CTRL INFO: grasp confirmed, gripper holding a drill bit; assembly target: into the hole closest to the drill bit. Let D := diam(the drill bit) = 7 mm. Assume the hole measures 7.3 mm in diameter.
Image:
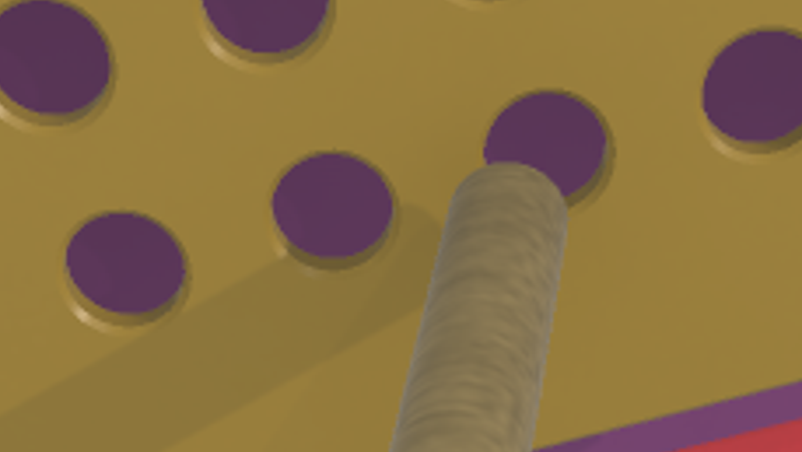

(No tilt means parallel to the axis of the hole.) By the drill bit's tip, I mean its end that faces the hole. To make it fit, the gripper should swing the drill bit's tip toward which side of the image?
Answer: Left
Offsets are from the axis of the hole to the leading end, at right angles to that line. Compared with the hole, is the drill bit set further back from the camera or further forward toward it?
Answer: Further back
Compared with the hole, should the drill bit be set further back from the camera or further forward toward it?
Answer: Further forward
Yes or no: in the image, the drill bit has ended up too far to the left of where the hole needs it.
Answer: Yes
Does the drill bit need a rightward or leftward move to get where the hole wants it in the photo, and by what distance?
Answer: Rightward, 3 mm
